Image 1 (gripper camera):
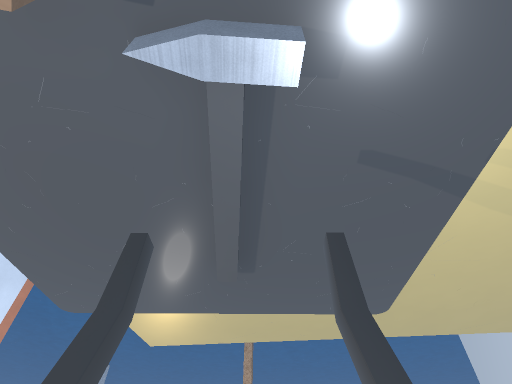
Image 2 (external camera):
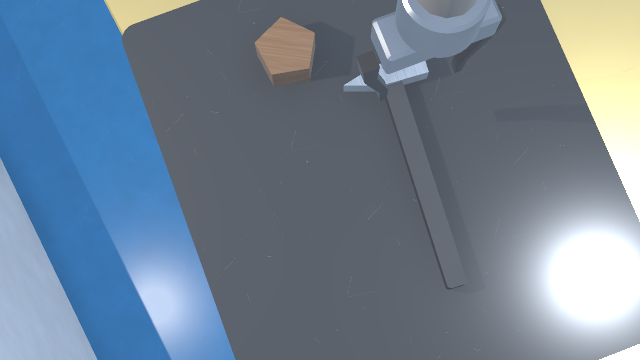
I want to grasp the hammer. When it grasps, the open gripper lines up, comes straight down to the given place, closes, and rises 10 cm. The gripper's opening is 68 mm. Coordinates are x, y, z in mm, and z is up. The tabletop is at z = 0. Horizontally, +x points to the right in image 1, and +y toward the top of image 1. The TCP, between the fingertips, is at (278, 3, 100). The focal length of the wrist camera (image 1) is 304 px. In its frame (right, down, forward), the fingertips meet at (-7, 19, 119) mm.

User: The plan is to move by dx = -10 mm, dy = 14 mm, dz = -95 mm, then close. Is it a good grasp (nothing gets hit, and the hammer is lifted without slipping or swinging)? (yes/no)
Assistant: yes

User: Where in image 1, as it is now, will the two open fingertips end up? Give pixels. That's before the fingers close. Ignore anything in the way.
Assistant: (168, 92) and (285, 90)

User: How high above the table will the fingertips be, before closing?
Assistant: 5 mm
